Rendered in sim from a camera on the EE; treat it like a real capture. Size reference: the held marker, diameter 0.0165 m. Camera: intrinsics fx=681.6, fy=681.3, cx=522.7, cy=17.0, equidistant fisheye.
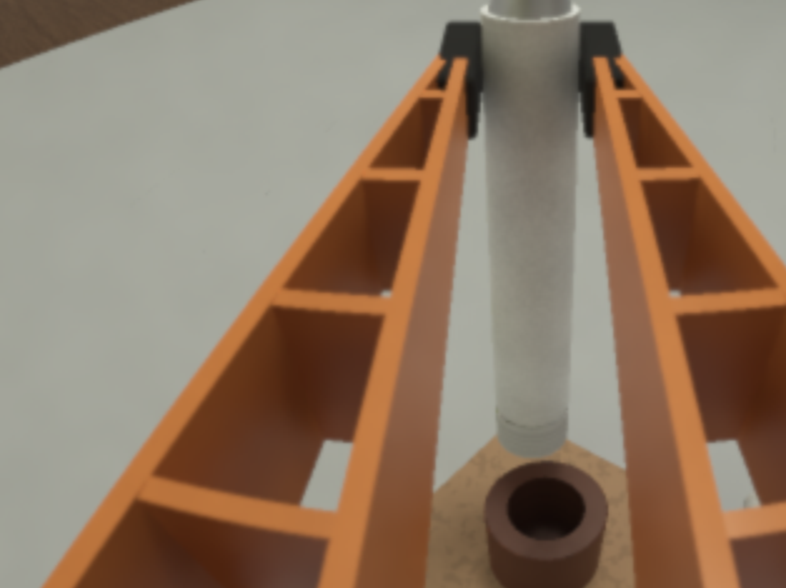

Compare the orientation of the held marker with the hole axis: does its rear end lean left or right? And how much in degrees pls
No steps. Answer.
0 degrees
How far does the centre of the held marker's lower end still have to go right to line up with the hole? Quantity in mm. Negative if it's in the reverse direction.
+3.5
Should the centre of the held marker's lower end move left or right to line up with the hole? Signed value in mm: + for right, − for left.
+3.5
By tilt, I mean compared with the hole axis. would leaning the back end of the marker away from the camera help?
no
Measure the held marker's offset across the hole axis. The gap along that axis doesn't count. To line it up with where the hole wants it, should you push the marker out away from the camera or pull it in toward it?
Pull in
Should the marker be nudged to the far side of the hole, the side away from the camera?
No
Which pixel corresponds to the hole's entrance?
[546, 508]
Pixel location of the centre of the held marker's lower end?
[532, 435]
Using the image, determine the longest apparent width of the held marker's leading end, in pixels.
62 px
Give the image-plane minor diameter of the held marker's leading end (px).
44 px
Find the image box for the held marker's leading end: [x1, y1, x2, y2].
[501, 413, 563, 457]
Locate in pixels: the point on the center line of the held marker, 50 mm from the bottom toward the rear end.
[531, 270]
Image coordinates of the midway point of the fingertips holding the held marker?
[530, 49]
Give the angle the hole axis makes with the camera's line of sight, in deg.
28 degrees
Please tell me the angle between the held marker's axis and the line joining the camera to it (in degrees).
41 degrees
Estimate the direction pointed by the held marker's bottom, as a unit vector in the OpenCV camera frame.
[0.01, 0.97, 0.25]
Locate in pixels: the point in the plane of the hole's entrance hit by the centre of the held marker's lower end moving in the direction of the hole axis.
[532, 458]
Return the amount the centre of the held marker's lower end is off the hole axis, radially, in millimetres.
15.3 mm
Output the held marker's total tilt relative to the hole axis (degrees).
6 degrees
